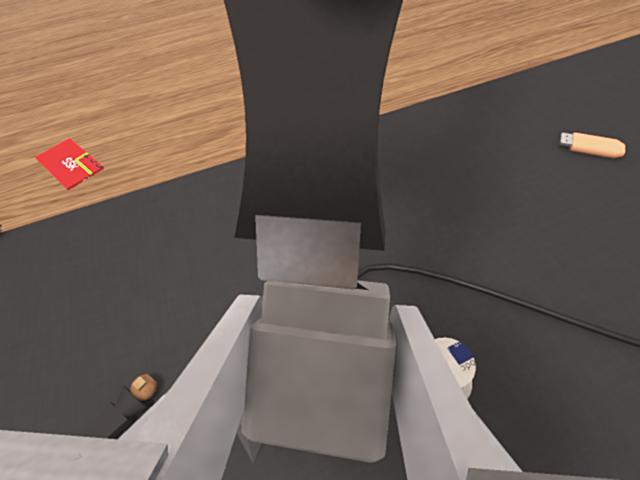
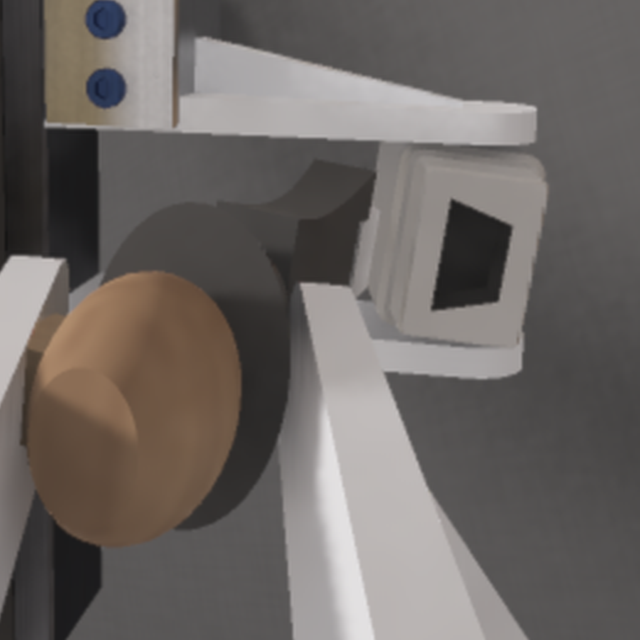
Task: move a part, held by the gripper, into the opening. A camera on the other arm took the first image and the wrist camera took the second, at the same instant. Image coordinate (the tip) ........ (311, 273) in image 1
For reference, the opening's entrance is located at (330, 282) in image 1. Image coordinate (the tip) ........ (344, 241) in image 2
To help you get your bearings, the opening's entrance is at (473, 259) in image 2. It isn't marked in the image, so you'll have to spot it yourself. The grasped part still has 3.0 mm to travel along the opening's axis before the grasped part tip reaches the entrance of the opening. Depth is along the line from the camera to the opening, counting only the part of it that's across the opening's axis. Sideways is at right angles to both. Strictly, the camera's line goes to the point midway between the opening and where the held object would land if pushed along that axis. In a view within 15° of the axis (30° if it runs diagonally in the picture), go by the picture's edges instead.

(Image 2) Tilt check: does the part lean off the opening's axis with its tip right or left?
right
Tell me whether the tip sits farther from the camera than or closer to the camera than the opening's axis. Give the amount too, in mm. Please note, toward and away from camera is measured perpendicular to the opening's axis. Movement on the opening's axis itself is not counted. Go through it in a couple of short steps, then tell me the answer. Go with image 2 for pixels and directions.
Image 2: tip at (344, 241), opening at (473, 259)
Image 1: tip at (311, 273), opening at (330, 282)
Let g be the gap along the axis, d the offset away from image 2's camera, and s the offset to the right in image 2
s ≈ -10.7 mm
In image 2 it looks -9.1 mm out along the axis: 0.36 g + 0.93 d + 0.13 s = -9.1
In image 1 it looks 0.9 mm out along the axis: 0.99 g + 0.08 d + 0.12 s = 0.9
Solving: g = 3.0 mm, d = -9.4 mm
Answer: closer, 9.4 mm
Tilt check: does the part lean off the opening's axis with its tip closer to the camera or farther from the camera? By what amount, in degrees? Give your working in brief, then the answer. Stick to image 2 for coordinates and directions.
Tip at (344, 241)
50 mm back along its center line: (126, 414)
If it were straight, that would be at (433, 498)
The difference has a component of 191.6 px closer to the camera
At about 17.55 px/mm, that's 191.6 / 17.55 = 10.9 mm
Its rear end leans asin(10.9 / 50) = 13° that way, so its tip points farther from the camera
Answer: farther, 13°
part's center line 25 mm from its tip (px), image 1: (314, 55)
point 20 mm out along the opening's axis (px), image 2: (525, 327)
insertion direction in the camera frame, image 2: [0.06, -0.18, 0.98]
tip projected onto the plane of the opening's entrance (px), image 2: (341, 233)
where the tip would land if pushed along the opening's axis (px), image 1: (309, 296)
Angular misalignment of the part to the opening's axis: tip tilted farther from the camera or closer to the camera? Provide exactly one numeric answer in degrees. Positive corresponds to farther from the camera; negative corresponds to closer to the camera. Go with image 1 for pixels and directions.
19
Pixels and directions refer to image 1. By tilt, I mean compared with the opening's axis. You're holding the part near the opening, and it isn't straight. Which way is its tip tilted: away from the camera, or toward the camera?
away
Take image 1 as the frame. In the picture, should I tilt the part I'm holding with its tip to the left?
Yes
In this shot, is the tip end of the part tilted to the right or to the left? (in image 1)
It's tilted to the right.
